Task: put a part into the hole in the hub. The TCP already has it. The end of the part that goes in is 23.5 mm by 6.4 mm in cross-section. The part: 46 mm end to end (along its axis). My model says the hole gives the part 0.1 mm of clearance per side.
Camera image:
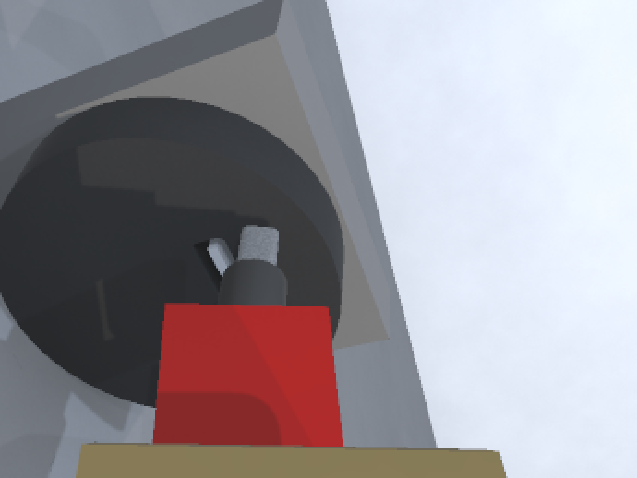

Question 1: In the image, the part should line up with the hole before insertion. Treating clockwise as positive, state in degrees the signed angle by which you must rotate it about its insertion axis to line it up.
-25°
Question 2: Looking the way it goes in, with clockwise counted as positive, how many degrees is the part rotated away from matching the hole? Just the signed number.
+25
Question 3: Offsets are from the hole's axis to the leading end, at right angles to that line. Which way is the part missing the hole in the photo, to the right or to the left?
It's missing it to the right.
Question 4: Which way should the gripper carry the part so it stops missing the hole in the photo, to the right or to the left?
It should carry it to the left.
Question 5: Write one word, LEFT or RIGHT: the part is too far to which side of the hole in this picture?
RIGHT
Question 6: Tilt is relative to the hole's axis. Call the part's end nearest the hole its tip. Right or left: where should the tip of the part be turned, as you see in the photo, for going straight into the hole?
right
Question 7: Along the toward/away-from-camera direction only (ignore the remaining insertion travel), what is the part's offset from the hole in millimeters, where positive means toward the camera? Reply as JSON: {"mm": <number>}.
{"mm": 6.9}
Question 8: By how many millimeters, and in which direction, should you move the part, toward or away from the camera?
6.9 mm away from the camera
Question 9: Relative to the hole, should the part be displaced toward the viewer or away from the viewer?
Away from the viewer
